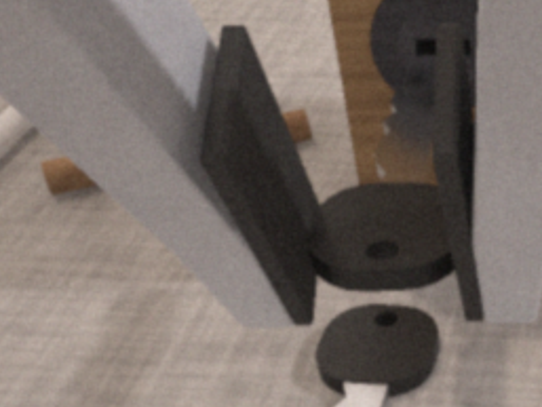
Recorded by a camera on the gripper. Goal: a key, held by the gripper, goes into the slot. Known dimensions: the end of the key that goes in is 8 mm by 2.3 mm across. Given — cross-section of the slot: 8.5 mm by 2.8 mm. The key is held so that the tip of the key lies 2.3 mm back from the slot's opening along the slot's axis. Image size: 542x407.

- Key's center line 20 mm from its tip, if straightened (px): (402, 156)

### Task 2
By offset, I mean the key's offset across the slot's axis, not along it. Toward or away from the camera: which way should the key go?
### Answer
Toward the camera

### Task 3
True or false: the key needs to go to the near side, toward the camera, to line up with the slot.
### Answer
True
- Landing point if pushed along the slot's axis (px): (416, 83)

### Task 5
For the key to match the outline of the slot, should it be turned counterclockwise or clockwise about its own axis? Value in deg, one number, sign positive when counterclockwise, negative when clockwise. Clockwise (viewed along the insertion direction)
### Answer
0
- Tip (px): (415, 90)
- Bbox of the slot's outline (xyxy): [414, 38, 471, 56]
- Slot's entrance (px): (443, 47)

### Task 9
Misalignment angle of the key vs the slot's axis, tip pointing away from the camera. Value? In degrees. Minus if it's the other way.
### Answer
0
